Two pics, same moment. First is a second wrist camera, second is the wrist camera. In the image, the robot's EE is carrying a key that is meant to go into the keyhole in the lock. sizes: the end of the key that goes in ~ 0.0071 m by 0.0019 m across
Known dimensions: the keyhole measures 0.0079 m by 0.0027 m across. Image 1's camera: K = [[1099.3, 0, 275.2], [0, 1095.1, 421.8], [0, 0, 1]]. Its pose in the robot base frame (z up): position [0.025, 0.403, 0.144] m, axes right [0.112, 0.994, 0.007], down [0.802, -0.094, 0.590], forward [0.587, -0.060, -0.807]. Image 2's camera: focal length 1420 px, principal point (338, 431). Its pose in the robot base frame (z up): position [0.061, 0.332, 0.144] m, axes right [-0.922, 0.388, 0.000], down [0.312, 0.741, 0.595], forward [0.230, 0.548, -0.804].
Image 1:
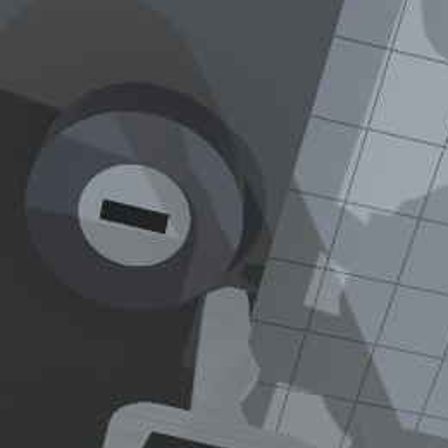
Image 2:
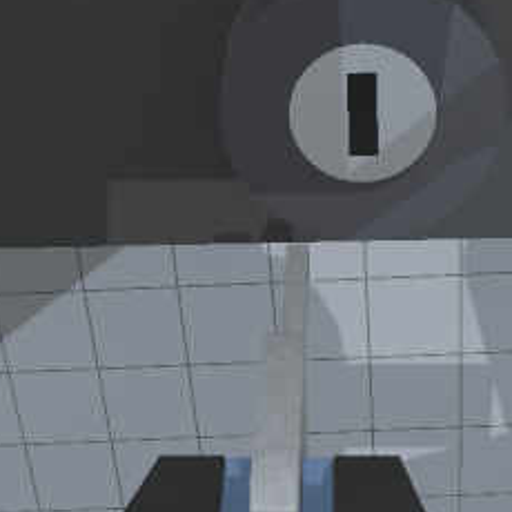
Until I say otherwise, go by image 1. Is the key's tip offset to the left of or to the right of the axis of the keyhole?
Right

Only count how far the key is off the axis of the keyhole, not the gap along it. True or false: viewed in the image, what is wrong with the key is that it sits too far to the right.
True

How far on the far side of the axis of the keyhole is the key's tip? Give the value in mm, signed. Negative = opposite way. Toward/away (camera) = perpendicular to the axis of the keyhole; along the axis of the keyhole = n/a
+8

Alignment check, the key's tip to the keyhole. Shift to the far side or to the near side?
Near side

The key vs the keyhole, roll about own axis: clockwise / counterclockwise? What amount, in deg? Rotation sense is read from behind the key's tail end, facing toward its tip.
1.3 degrees clockwise

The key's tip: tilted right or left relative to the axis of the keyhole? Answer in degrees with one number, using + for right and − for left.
+1.1
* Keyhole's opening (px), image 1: (134, 216)
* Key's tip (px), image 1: (235, 295)
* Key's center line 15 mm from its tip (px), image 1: (229, 362)
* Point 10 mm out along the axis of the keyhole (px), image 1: (125, 256)
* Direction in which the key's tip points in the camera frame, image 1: [0.01, -0.59, 0.81]
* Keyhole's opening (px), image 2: (362, 114)
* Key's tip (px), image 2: (298, 262)
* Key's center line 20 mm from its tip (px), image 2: (292, 379)
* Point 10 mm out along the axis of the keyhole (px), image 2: (364, 164)
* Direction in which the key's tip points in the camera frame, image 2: [0.01, -0.58, 0.81]
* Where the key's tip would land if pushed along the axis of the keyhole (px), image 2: (299, 252)
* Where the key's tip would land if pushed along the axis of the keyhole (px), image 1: (235, 287)
